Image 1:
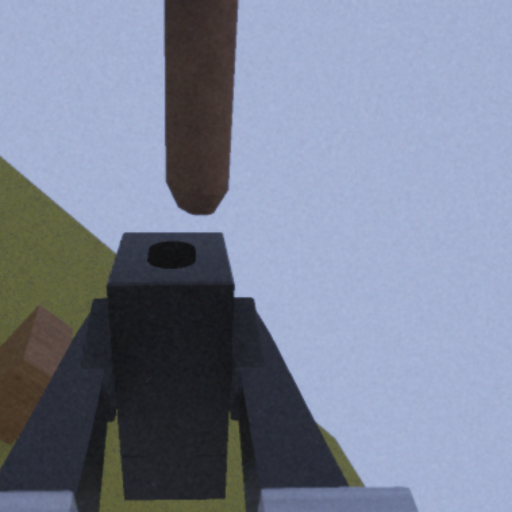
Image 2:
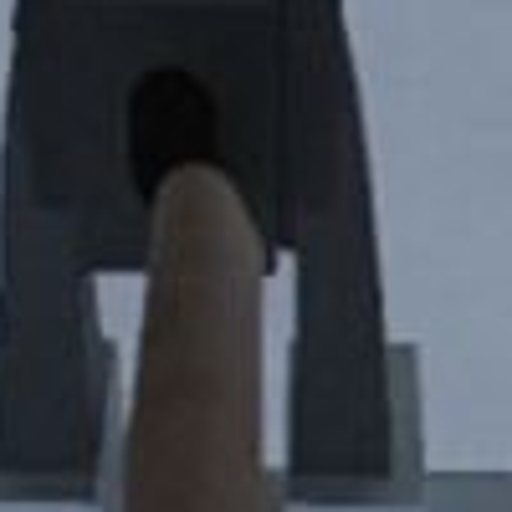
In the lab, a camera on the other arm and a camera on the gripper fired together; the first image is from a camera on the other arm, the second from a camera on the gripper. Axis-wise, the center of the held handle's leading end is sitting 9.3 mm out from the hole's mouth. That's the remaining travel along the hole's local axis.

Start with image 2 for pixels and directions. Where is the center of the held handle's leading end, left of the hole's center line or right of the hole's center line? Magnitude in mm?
Right, 4.8 mm
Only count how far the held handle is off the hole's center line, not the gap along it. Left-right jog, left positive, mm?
4.8 mm
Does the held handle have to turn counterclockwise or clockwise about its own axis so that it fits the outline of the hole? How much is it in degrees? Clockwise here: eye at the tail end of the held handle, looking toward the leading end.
Clockwise, 26°
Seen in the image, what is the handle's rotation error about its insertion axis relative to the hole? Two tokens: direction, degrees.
anticlockwise 26
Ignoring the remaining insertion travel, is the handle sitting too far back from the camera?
Yes.
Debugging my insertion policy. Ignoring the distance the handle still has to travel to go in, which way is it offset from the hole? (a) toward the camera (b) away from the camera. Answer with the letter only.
b
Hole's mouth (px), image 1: [171, 254]
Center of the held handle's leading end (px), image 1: [195, 208]
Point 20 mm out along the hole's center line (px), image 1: [169, 137]
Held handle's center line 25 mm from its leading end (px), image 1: [199, 36]
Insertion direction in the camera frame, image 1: [0.00, 0.88, 0.47]
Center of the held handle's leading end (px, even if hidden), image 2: [212, 218]
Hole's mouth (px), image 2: [172, 143]
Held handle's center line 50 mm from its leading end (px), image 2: [196, 461]
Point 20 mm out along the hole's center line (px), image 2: [160, 216]
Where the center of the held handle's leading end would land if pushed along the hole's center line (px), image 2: [216, 184]
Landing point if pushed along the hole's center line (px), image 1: [195, 261]
